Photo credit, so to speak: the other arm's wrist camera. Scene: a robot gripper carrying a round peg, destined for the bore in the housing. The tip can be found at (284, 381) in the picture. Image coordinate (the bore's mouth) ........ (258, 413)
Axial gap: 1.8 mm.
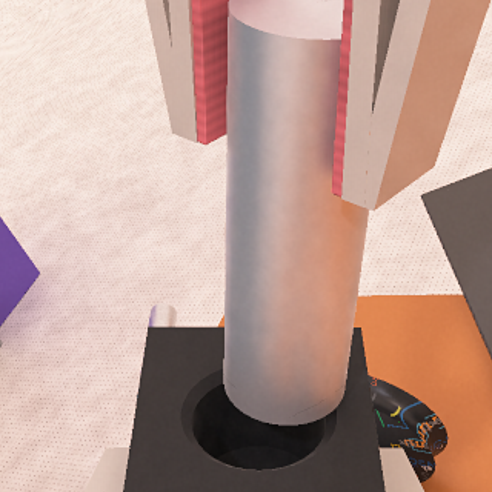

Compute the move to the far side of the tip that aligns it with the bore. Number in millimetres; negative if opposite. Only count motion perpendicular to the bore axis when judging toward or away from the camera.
-3.2

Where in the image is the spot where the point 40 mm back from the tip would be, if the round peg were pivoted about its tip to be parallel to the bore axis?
(295, 15)

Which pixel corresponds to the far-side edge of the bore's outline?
(260, 368)

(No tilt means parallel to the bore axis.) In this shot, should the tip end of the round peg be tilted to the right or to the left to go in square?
It should be tilted to the right.

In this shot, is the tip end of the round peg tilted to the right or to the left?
It's tilted to the left.

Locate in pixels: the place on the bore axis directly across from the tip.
(258, 401)

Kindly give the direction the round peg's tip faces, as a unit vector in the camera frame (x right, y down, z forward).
[-0.03, 0.75, 0.66]

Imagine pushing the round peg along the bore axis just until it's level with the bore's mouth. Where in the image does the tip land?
(284, 393)

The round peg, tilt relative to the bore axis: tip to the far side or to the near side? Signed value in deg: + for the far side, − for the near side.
1

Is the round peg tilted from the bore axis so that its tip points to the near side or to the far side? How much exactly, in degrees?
far side, 1°

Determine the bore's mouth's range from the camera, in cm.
9.7 cm
